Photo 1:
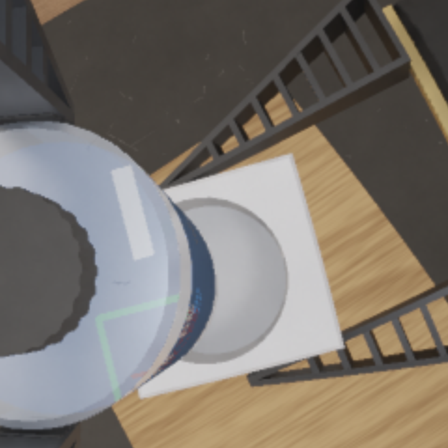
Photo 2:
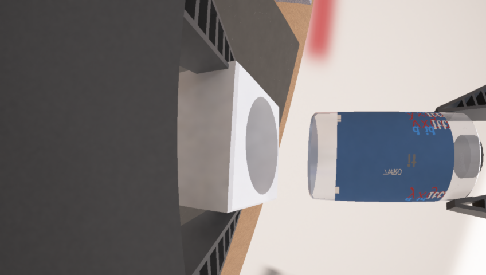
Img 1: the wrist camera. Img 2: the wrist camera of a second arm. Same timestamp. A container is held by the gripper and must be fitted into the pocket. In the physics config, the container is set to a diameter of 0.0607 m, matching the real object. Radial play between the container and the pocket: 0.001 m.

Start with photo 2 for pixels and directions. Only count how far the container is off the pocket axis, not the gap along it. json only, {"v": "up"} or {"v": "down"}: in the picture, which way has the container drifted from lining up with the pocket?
{"v": "down"}
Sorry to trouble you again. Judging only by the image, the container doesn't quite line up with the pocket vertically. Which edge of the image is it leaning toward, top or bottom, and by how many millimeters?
Bottom, 7.2 mm
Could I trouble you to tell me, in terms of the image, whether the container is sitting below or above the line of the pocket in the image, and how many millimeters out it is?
Below, 7.2 mm
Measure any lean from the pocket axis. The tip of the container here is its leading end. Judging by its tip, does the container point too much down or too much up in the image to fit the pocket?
up
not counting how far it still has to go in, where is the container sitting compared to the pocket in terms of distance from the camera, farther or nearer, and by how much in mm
farther, 22.0 mm
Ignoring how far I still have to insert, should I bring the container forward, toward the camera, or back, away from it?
I should bring it forward.
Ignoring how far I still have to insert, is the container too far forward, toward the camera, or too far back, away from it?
It's too far back.
